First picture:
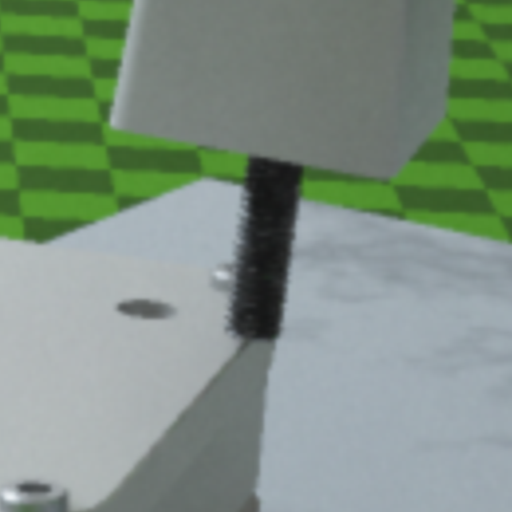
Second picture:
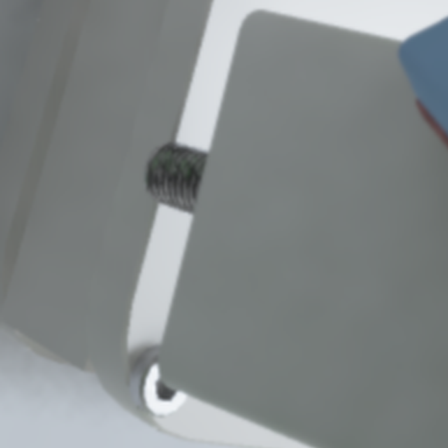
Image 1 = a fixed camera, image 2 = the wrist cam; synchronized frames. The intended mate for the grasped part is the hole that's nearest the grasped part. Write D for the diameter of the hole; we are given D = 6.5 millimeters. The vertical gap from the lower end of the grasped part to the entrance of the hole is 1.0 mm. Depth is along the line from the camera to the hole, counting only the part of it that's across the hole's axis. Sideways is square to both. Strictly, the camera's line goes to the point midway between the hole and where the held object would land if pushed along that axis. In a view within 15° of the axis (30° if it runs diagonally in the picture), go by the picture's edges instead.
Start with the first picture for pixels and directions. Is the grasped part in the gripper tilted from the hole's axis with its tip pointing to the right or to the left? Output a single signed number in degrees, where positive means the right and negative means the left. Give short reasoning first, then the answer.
Tip at (252, 333)
30 mm back along its center line: (291, 41)
If it were straight, that would be at (277, 38)
The difference has a component of 13.9 px to the right
At about 10.31 px/mm, that's 13.9 / 10.31 = 1.3 mm
Its rear end leans asin(1.3 / 30) = 2° that way, so its tip points to the left
So: -2
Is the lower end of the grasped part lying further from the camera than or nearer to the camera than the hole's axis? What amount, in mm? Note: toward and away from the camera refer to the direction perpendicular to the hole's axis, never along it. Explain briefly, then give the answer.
The first picture: tip at (252, 333), hole at (147, 309)
The second picture: tip at (168, 172), hole at (238, 255)
Let g be the gap along the axis, d the offset away from the first picture's camera, and s the offset to the right in the first picture
s ≈ 10.8 mm
In the first picture it looks -1.6 mm out along the axis: 0.96 g + 0.29 d = -1.6
In the second picture it looks -4.6 mm across the axis (down is positive): 0.94 d + 0.33 s = -4.6
Solving: g = 1.0 mm, d = -8.7 mm
So: 8.7 mm nearer
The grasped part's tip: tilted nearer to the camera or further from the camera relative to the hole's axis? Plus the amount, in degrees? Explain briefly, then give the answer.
If it were straight, the grasped part would be seen about 73° from end-on
It's seen about 71° from end-on
Its rear end leans 73 - 71 = 2° nearer to the camera, so its tip points further from the camera
So: 2° further
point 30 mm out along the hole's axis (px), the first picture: (169, 19)
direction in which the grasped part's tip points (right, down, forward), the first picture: [-0.11, 0.91, 0.41]
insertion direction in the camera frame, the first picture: [-0.06, 0.92, 0.38]
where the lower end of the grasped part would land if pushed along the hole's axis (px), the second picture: (161, 170)
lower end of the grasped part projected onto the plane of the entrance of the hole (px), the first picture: (251, 342)
